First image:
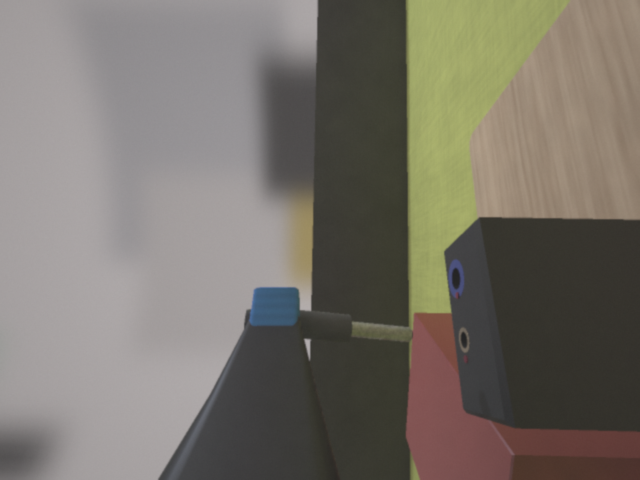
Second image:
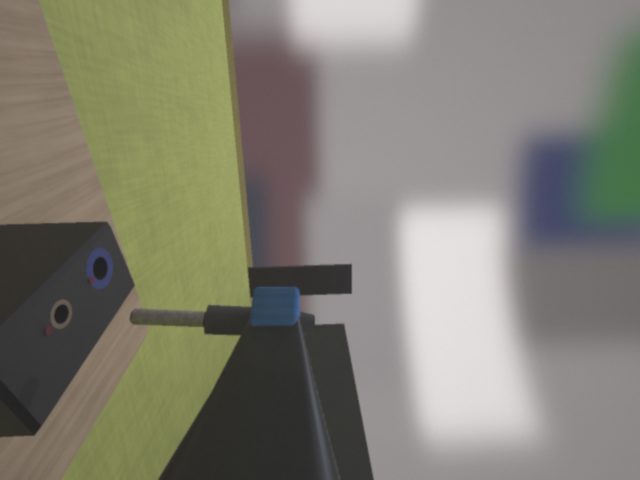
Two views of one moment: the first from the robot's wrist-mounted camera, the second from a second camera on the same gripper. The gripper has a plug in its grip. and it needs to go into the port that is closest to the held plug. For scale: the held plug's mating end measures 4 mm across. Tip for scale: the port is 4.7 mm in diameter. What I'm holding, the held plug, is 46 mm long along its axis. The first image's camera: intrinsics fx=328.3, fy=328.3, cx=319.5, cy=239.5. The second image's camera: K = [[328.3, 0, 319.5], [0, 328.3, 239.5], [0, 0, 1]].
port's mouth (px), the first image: x=464, y=339
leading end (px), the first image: x=410, y=334
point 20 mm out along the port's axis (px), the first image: x=393, y=338
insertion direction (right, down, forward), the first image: [1.00, 0.02, -0.01]
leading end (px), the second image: x=131, y=316
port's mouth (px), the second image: x=61, y=314
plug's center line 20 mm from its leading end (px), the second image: x=215, y=319
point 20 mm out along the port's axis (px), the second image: x=145, y=311
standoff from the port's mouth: 16 mm
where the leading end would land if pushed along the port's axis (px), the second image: x=67, y=318
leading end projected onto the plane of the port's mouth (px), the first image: x=467, y=336
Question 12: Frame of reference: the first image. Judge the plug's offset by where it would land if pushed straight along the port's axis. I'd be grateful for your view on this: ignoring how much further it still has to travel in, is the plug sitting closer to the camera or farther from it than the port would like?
closer
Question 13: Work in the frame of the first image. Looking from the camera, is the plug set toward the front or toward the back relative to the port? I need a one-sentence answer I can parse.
It is set toward the front.
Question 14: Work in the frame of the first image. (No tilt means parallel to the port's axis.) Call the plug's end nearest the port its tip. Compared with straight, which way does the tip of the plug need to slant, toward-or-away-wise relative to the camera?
Toward the camera
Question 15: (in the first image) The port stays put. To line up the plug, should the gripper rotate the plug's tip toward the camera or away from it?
Rotate the tip 9° toward the camera.
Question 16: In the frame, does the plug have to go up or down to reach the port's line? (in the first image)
It has to go down in the frame.
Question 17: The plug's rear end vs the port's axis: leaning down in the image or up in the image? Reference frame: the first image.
up
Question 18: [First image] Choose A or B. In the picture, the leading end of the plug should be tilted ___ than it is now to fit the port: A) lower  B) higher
B
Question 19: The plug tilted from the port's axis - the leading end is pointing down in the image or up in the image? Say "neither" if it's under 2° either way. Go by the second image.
up
